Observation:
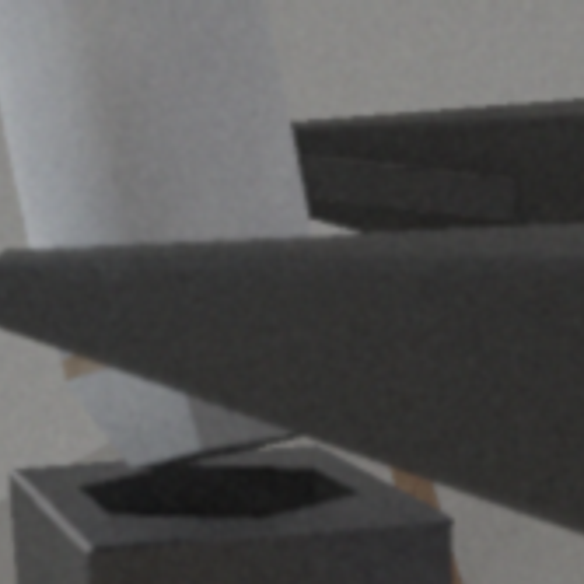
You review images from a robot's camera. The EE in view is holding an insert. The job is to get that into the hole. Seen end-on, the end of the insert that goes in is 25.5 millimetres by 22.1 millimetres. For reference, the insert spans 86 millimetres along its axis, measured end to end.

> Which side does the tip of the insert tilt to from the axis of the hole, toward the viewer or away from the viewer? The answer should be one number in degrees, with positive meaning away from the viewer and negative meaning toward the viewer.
-14
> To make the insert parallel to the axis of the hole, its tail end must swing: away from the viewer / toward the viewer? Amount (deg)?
toward, 14°
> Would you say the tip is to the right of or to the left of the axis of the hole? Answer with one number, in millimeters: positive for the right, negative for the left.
0
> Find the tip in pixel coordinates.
[220, 451]
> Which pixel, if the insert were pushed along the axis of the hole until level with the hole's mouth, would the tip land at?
[221, 479]
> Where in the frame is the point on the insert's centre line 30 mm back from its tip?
[151, 112]
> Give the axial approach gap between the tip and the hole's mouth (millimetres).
3 mm
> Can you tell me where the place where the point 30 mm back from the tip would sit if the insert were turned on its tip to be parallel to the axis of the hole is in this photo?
[208, 97]
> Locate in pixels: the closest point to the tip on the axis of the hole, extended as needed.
[215, 461]
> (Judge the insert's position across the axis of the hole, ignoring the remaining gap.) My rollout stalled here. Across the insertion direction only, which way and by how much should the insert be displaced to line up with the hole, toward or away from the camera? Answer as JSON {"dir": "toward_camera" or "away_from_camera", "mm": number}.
{"dir": "toward_camera", "mm": 4}
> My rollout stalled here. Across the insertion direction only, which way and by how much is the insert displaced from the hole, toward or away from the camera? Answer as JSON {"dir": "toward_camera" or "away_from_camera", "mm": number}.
{"dir": "away_from_camera", "mm": 4}
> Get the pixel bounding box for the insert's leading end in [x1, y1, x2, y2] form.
[133, 433, 305, 468]
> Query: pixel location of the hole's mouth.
[216, 490]
